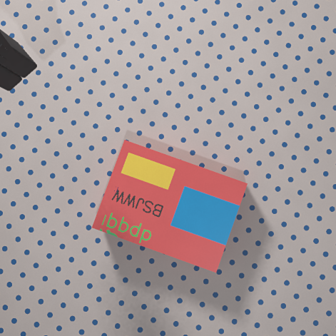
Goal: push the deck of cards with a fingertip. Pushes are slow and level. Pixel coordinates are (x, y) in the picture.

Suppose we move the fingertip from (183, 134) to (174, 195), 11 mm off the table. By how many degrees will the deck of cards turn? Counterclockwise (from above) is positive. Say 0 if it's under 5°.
0

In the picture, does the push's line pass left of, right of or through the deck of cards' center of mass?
Through it

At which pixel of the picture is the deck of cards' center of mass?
(172, 205)

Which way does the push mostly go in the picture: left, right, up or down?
down
